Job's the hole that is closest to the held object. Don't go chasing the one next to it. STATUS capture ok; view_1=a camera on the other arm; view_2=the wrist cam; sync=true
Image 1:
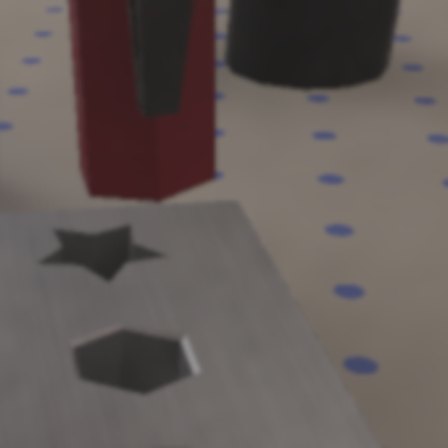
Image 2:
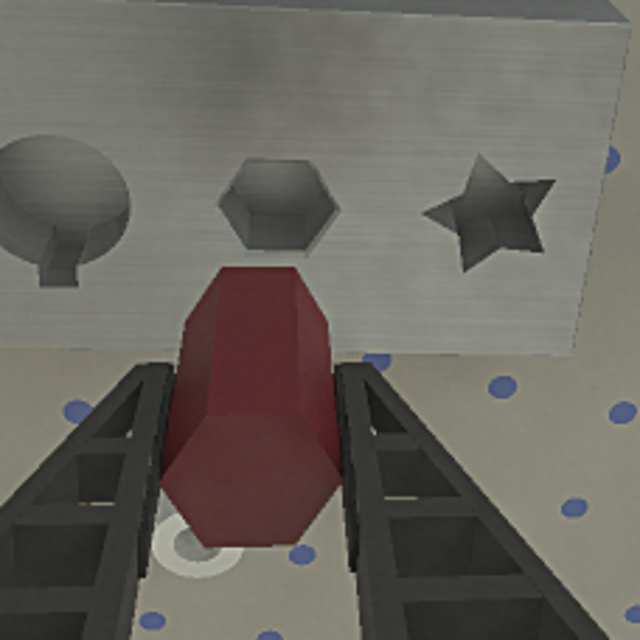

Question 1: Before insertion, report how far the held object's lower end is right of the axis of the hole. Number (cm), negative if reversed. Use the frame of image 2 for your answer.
-0.3

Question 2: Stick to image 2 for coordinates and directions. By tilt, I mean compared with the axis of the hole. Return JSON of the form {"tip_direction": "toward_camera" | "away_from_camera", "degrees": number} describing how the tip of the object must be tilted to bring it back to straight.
{"tip_direction": "toward_camera", "degrees": 5.0}

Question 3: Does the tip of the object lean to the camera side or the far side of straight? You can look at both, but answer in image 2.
It leans to the far side, by 5.0°.
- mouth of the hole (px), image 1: (132, 356)
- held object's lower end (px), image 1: (146, 174)
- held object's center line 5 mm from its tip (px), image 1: (145, 146)
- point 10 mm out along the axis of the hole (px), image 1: (135, 311)
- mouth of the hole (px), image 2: (277, 209)
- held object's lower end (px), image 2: (256, 321)
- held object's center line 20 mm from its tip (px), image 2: (254, 393)
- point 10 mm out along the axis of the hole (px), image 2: (276, 234)
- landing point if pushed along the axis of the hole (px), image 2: (265, 209)
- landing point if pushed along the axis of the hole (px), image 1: (135, 363)
